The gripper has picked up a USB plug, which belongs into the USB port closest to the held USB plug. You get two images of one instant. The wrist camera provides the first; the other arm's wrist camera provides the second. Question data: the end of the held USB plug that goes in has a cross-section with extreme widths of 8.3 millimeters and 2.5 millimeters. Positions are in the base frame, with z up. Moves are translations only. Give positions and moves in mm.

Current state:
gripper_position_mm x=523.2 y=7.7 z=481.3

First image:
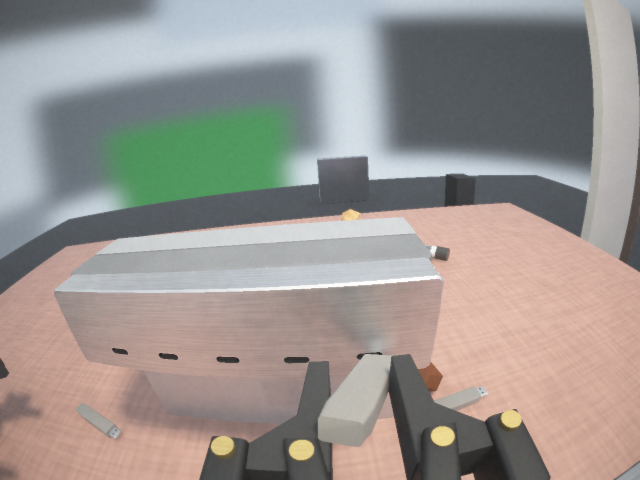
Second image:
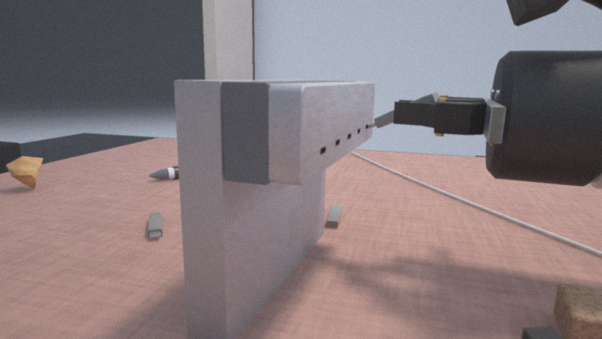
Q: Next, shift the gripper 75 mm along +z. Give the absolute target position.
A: x=523.2 y=7.7 z=556.3
